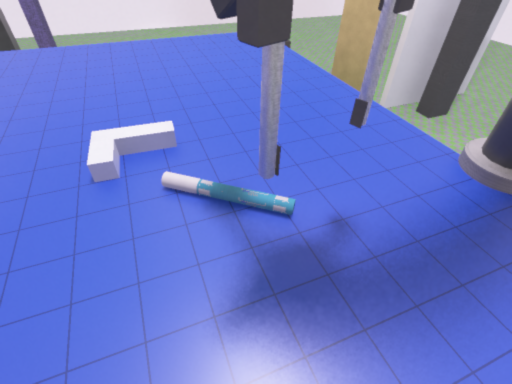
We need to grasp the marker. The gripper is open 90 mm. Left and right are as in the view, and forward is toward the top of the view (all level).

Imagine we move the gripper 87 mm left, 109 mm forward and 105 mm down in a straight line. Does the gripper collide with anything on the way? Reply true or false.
true
